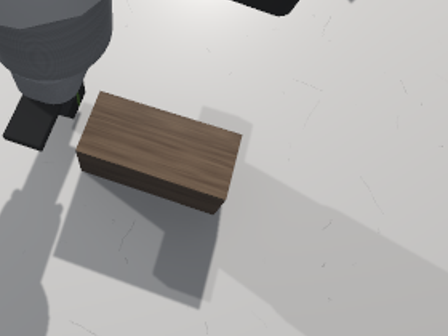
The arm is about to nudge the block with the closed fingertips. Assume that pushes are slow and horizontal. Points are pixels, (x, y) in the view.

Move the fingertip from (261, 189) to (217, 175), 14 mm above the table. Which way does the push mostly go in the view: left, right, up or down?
left

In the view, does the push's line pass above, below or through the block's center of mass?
Through it

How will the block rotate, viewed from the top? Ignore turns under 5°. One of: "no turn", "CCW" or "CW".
no turn
